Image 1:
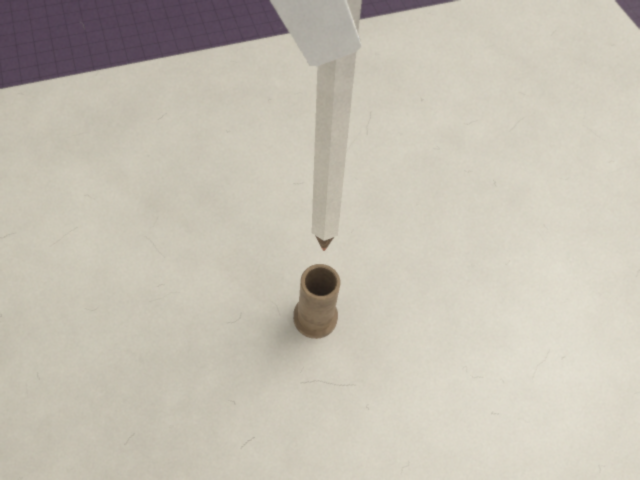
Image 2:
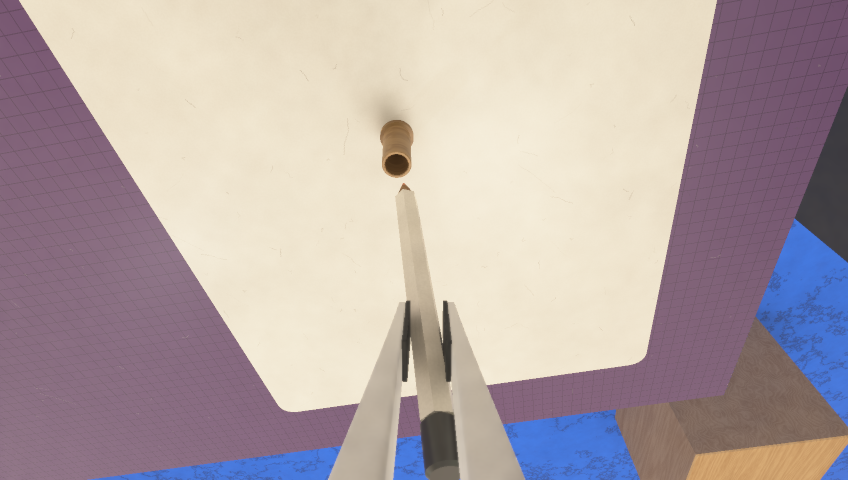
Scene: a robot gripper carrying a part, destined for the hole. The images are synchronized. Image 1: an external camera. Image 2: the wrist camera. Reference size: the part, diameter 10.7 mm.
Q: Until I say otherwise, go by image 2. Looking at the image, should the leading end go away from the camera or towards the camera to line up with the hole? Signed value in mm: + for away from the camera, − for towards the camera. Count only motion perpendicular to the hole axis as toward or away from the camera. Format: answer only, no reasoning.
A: -1

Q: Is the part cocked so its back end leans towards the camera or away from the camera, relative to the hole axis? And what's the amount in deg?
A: 1.2° towards

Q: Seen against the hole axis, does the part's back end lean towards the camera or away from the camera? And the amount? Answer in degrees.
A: 1.2° towards

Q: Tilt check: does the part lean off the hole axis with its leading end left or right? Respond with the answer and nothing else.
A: Left

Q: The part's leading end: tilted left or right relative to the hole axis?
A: Left
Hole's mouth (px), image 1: [320, 281]
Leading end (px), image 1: [323, 249]
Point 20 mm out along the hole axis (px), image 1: [324, 257]
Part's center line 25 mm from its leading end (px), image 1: [326, 210]
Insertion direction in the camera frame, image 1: [-0.06, 0.50, 0.86]
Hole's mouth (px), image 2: [396, 165]
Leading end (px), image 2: [403, 183]
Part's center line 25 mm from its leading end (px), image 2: [407, 210]
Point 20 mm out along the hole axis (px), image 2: [396, 184]
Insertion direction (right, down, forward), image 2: [-0.05, -0.61, 0.79]
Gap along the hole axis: 19 mm
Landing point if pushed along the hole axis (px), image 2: [403, 166]
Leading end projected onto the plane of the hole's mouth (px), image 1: [320, 272]
